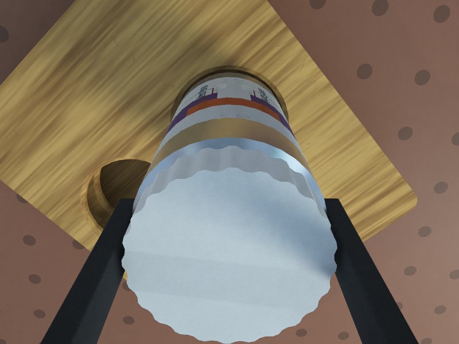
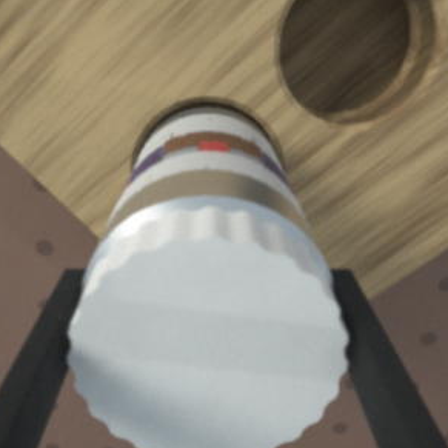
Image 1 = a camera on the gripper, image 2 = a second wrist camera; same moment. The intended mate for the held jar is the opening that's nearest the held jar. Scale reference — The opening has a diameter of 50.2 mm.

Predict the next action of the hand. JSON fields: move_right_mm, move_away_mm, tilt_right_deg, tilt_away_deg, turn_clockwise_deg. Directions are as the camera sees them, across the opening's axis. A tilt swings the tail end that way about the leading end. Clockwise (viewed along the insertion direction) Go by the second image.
{"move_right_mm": 0.0, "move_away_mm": -0.3, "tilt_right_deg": 0, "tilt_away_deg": 0, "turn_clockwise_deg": 0}
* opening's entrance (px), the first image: [229, 126]
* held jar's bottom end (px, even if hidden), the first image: [229, 125]
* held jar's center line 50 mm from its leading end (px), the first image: [229, 170]
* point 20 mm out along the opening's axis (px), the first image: [229, 140]
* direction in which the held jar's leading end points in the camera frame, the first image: [0.00, -0.41, 0.91]
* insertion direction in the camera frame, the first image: [0.00, -0.41, 0.91]
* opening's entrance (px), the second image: [207, 175]
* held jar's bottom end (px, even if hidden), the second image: [207, 176]
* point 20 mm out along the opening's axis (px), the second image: [207, 195]
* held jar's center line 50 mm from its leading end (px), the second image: [207, 235]
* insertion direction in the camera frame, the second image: [0.00, -0.41, 0.91]
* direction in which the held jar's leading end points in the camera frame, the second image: [0.00, -0.41, 0.91]
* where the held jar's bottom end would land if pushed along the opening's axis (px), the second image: [207, 176]
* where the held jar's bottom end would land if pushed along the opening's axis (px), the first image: [229, 125]
